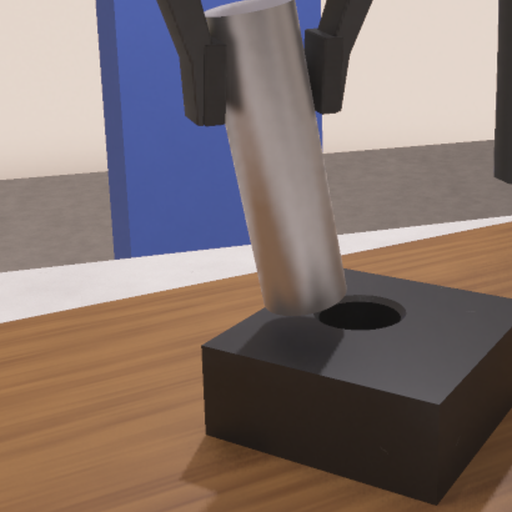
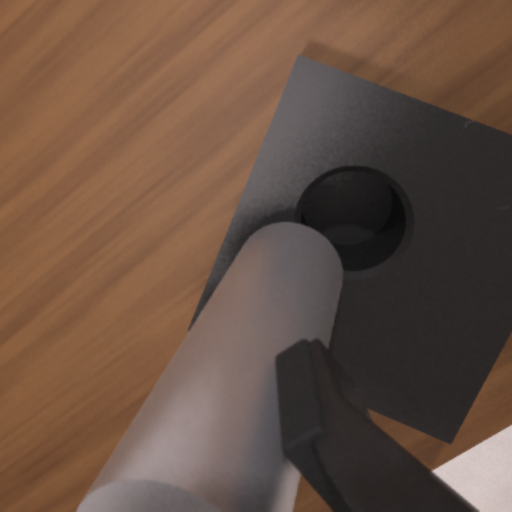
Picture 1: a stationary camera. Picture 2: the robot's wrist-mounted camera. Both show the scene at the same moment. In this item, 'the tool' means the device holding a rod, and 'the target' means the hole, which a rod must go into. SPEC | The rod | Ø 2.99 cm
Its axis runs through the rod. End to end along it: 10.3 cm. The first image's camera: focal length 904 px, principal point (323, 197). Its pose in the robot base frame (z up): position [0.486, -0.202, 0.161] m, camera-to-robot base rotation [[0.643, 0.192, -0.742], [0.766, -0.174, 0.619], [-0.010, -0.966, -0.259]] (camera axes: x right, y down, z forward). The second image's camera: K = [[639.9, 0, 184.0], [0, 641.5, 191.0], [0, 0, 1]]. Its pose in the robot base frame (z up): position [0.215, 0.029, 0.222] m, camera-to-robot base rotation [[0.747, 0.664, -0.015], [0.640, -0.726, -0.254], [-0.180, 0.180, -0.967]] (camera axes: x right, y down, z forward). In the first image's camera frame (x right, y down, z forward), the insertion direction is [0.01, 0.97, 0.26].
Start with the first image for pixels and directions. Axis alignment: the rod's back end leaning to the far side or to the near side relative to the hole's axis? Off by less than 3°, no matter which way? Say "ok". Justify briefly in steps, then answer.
If it were straight, the rod would be seen about 69° from end-on
It's seen about 64° from end-on
Its back end leans 69 - 64 = 5° to the near side, so its tip points to the far side
Answer: near side
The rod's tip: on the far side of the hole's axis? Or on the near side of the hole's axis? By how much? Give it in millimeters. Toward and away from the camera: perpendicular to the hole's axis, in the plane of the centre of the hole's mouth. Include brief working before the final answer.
The first image: tip at (305, 295), hole at (359, 311)
The second image: tip at (289, 271), hole at (353, 223)
Let g be the gap along the axis, d the offset away from the first image's camera, and s the offset to the right in the first image
s ≈ -19.6 mm
In the first image it looks 5.7 mm out along the axis: 0.93 g + 0.38 d + 0.01 s = 5.7
In the second image it looks 8.0 mm out along the axis: 0.24 g - 0.95 d + 0.18 s = 8.0
Solving: g = 10.2 mm, d = -9.5 mm
Answer: near side, 9.5 mm
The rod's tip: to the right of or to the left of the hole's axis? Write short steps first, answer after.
Tip at (305, 295), hole at (359, 311)
Gap along the axis ≈ 10.3 mm
Pushed straight in, it lands at (305, 322)
Its miss has a component of 53.9 px left
Scale that way ≈ 2.75 px/mm
Offset = 53.9 / 2.75 = 19.6 mm
Answer: left
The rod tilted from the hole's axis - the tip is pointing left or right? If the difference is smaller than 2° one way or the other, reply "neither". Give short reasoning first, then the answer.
Tip at (305, 295)
50 mm back along its center line: (279, 163)
If it were straight, that would be at (303, 157)
The difference has a component of 23.2 px left
At about 2.95 px/mm, that's 23.2 / 2.95 = 7.9 mm
Its back end leans asin(7.9 / 50) = 9° that way, so its tip points right
Answer: right
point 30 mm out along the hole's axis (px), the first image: (359, 233)
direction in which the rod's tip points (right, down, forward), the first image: [0.17, 0.92, 0.35]
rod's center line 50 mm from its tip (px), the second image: (250, 365)
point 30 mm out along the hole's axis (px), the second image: (362, 251)
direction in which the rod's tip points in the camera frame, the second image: [0.31, -0.29, 0.90]
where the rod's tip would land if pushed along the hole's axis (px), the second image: (290, 261)
